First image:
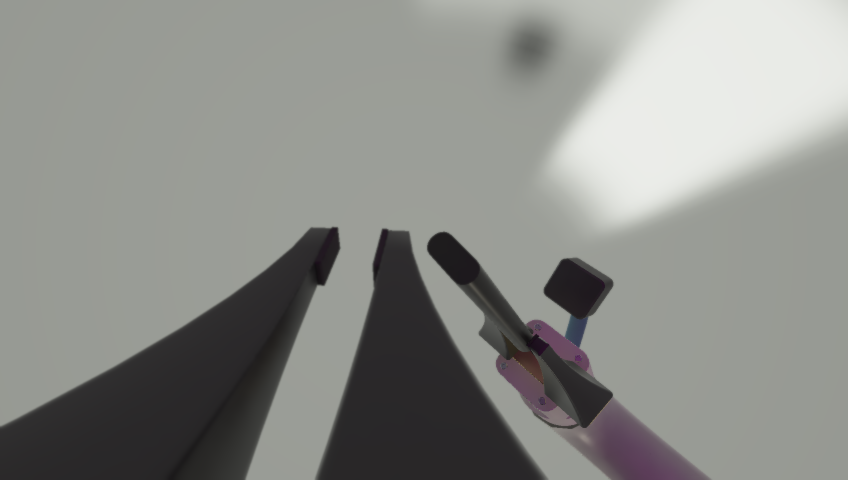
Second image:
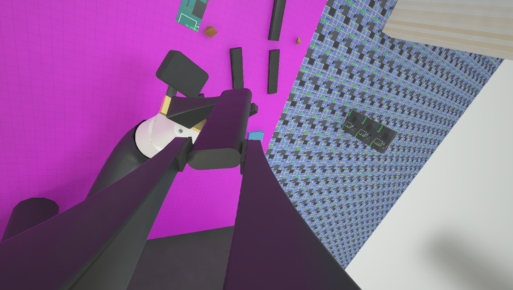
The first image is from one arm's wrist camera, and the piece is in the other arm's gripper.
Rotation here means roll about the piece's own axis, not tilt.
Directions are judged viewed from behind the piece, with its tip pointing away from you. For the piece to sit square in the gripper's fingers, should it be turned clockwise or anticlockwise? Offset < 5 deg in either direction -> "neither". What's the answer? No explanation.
clockwise

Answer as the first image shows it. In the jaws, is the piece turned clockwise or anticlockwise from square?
clockwise

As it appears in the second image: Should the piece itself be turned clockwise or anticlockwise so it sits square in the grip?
clockwise
